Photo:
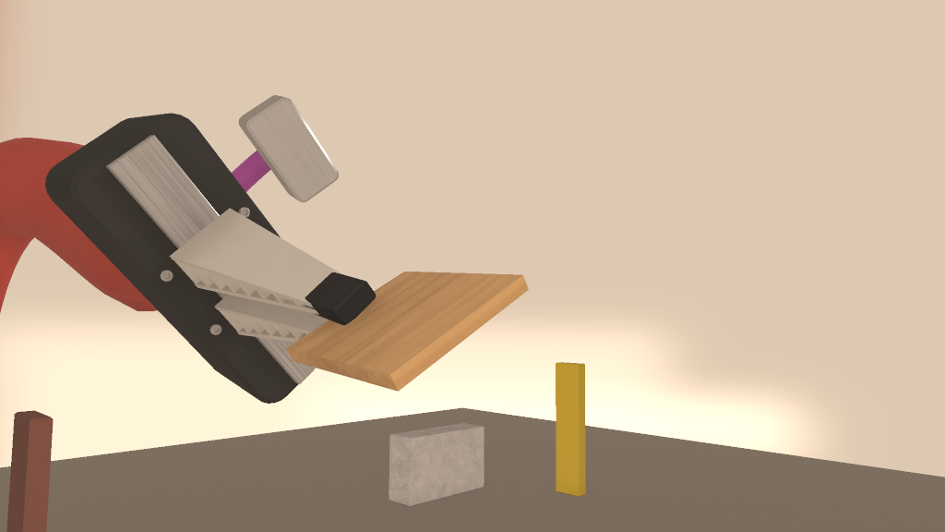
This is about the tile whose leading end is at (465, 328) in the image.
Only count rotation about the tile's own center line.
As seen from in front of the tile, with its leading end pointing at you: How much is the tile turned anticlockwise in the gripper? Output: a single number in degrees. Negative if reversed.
-13

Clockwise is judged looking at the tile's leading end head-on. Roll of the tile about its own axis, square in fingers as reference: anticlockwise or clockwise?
clockwise

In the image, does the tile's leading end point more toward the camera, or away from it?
toward
